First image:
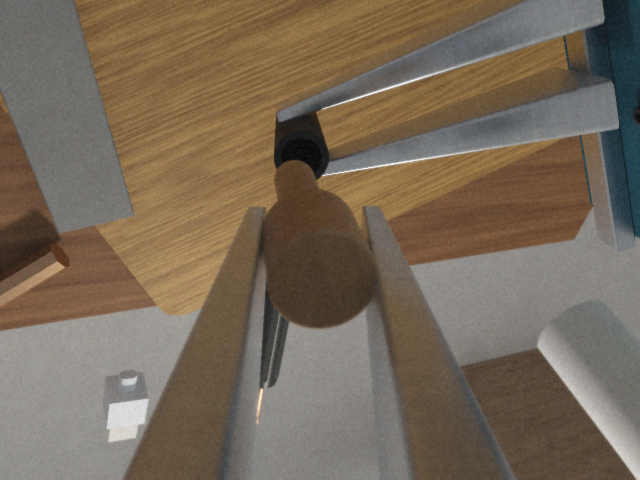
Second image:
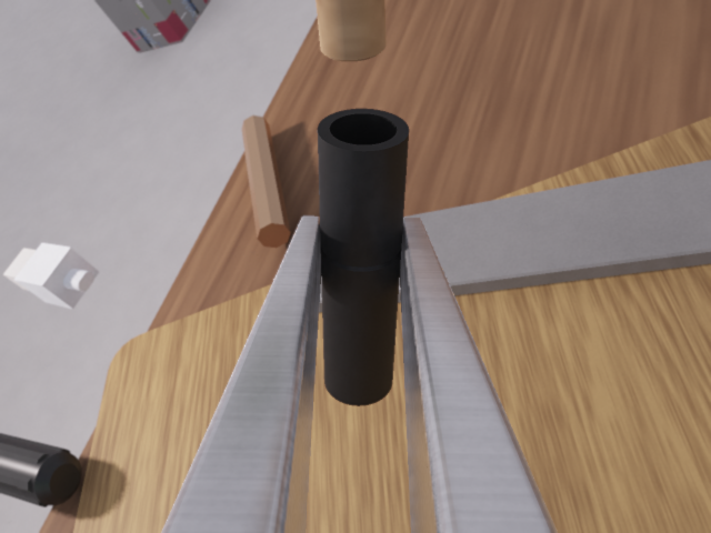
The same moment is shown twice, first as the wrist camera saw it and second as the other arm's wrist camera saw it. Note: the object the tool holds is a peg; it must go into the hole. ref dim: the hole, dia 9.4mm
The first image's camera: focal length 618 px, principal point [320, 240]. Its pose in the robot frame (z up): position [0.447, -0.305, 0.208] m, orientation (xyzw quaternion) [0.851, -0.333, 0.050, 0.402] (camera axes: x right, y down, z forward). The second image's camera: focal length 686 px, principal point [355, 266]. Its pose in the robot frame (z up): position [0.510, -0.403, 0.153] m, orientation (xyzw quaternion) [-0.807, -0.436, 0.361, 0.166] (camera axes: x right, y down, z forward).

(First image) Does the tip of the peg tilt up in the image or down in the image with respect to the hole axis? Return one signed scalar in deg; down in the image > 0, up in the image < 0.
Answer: -3

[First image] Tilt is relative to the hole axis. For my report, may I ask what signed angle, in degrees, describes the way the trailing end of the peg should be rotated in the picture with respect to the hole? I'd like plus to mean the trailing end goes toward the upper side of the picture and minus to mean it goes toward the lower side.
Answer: +3°

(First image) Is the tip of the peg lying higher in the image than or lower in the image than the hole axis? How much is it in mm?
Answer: lower, 2.2 mm

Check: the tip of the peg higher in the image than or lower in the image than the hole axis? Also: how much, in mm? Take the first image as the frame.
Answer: lower, 2.2 mm

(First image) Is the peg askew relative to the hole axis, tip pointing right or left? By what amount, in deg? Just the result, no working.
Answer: left, 4°

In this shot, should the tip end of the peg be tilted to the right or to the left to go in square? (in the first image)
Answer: It should be tilted to the right.
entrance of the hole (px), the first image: [301, 157]
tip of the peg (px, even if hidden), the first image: [294, 179]
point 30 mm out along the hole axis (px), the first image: [306, 195]
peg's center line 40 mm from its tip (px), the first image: [316, 258]
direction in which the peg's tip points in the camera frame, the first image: [-0.13, -0.40, 0.91]
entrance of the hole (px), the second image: [363, 128]
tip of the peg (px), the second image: [353, 48]
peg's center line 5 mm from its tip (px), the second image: [350, 11]
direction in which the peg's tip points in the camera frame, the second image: [0.06, 0.75, 0.66]
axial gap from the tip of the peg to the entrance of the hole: 10.4 mm
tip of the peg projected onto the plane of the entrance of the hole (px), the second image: [352, 120]
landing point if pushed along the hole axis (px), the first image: [293, 167]

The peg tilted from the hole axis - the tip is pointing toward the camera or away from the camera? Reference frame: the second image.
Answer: away
